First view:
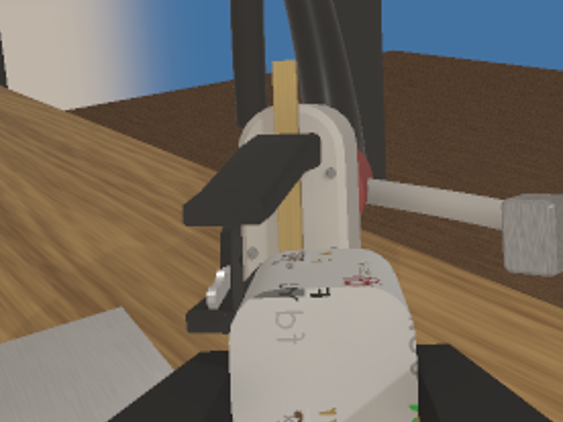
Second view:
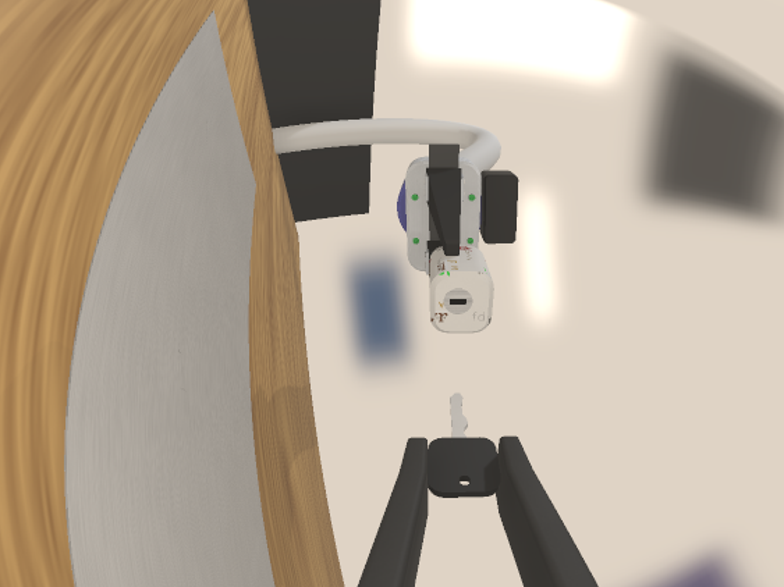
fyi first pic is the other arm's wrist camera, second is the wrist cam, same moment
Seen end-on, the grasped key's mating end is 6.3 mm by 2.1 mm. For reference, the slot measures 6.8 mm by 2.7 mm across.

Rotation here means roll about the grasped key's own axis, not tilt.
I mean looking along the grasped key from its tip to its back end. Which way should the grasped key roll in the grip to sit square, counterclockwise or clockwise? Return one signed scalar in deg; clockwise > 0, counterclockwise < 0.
0.0
